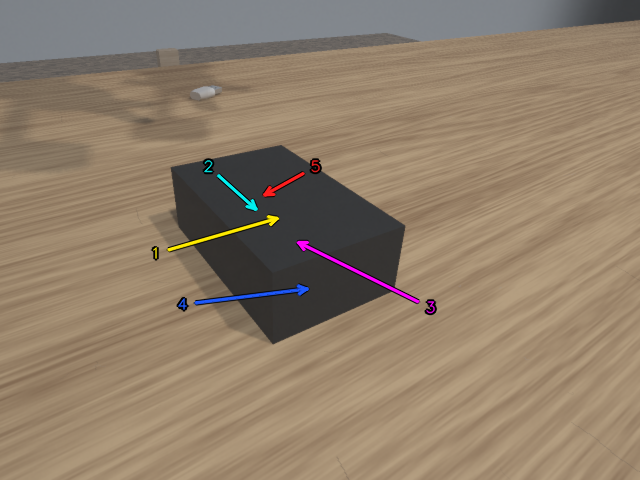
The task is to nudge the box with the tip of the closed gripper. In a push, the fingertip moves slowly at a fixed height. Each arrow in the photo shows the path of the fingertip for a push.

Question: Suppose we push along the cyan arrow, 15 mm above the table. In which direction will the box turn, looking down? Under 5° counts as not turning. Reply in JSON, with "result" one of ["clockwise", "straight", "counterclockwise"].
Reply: {"result": "straight"}
